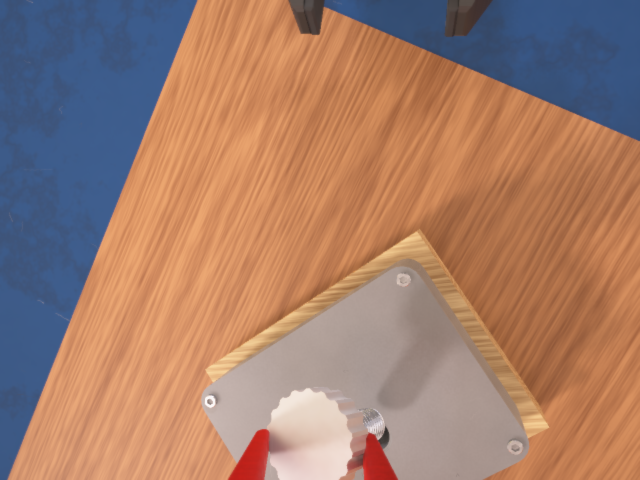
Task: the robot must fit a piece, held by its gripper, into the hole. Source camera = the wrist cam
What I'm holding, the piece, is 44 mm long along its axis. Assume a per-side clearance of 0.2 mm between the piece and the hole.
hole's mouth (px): x=372, y=436
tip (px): x=370, y=424
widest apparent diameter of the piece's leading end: 34 px
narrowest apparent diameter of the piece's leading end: 29 px
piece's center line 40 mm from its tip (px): x=313, y=439
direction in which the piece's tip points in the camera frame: [0.49, 0.20, 0.85]
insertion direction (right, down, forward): [0.24, -0.08, 0.97]
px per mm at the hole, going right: 2.7
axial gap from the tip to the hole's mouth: 9.0 mm
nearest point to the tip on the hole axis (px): x=369, y=447
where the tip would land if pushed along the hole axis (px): x=373, y=414
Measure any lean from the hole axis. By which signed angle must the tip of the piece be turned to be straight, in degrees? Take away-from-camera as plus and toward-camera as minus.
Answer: -11°
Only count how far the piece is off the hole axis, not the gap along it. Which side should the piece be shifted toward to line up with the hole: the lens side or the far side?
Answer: the far side
